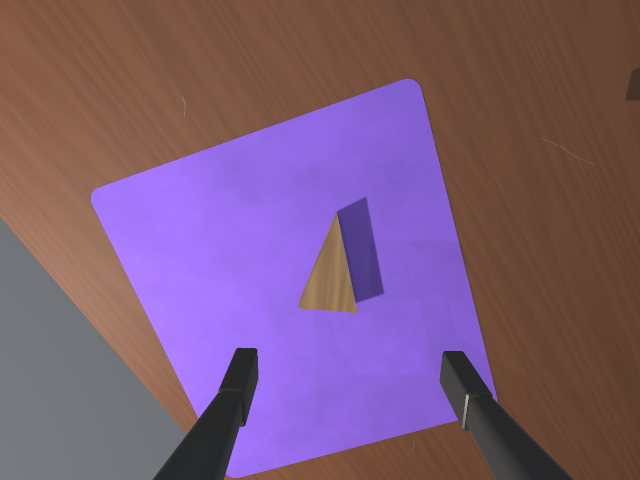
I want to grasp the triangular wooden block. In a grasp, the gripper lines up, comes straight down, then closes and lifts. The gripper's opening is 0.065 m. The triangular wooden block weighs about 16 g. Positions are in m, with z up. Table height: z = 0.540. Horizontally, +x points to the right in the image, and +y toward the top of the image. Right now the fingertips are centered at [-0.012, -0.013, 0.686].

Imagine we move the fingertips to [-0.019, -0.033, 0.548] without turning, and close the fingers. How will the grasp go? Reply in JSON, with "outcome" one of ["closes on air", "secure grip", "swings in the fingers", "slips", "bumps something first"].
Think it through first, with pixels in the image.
Open fingertips: [282, 279] and [370, 280]
Their height above the table: 0.008 m
Way in: clear.
The fingers overlap it by 0.010 m from their tips.
Width at the pads: 0.034 m
Once gripped, the pads press on it about 15° from head-on.
Weight: about 16 g
Center of mass: [330, 276], 0.003 m horizontally from the middle of where it's gripped
The pads can hold that.
Answer: {"outcome": "secure grip"}
